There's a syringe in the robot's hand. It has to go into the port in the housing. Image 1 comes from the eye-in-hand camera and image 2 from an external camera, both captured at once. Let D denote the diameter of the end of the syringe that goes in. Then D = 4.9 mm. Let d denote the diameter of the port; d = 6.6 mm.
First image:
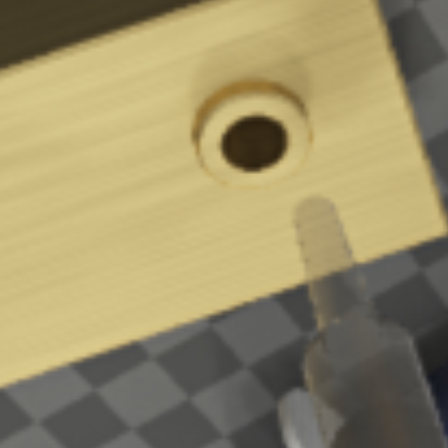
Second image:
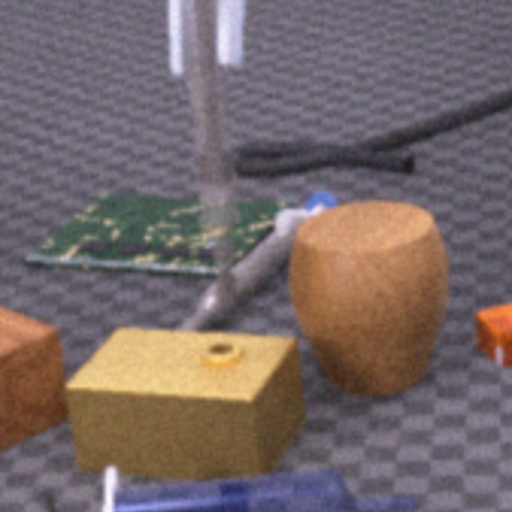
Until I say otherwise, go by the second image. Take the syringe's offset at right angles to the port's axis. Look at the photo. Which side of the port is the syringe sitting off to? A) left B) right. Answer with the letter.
B
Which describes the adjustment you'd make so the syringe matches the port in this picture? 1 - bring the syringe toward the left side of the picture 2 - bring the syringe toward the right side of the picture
1
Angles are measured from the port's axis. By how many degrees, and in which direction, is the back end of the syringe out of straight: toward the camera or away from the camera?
3°, away from the camera
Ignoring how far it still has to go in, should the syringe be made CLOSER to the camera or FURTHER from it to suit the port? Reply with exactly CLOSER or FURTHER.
FURTHER
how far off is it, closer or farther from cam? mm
closer, 2 mm
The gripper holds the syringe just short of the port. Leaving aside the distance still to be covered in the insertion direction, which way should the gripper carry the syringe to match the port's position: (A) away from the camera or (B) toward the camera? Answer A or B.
A
